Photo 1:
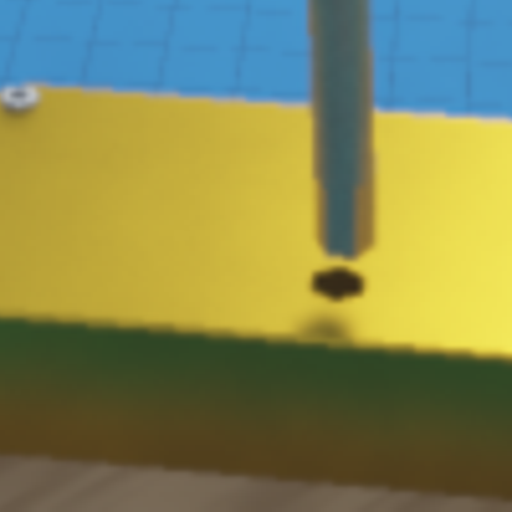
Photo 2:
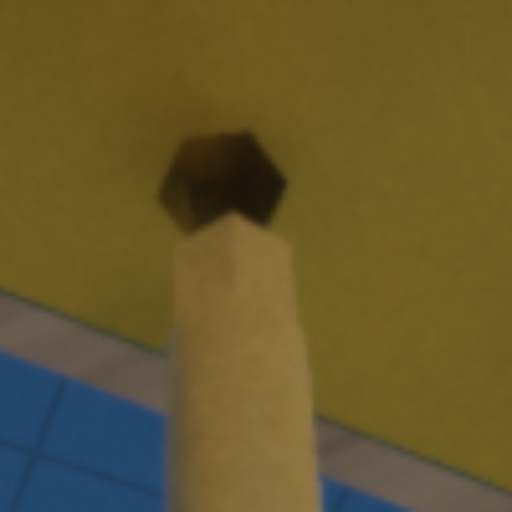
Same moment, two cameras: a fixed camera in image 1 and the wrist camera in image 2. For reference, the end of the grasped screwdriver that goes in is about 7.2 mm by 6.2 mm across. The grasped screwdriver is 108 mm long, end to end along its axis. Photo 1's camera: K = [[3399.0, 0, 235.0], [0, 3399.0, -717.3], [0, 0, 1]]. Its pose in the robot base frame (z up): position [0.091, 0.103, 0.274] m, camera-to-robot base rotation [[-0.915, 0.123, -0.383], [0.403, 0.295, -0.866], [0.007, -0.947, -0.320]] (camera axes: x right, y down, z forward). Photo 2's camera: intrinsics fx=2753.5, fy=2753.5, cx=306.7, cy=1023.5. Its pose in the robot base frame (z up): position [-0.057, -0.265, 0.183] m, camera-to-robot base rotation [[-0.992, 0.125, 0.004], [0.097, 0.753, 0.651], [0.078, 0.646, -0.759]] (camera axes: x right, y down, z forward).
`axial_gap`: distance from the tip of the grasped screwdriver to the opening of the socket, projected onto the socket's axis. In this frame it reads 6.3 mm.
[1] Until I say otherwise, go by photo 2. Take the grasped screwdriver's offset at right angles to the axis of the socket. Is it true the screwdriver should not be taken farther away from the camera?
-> Yes
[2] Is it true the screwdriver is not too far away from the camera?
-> No
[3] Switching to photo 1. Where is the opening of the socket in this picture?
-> (338, 283)
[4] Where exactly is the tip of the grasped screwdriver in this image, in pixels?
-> (346, 246)
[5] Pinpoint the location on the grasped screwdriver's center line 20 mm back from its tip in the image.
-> (341, 94)
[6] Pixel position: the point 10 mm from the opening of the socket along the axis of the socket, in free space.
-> (339, 209)
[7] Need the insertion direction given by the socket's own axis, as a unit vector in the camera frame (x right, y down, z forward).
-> [-0.01, 0.95, 0.32]
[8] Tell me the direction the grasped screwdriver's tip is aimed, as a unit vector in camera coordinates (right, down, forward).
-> [0.03, 0.95, 0.31]
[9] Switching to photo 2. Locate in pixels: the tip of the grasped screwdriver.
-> (232, 272)
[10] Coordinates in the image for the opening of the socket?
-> (222, 190)
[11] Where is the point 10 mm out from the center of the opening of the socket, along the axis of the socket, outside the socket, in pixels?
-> (232, 269)
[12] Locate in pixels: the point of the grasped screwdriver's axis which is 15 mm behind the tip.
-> (239, 398)
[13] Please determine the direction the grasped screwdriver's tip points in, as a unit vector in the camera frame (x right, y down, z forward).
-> [-0.04, -0.63, 0.77]
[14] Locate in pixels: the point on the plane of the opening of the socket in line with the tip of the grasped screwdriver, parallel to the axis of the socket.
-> (226, 223)
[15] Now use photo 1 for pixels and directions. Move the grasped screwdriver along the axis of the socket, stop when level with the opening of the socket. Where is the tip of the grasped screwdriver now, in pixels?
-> (345, 292)
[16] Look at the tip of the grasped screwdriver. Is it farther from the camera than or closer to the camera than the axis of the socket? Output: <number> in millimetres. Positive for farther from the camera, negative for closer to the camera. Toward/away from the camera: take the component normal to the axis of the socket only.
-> -2
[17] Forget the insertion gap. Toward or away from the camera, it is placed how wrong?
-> Too much toward the camera
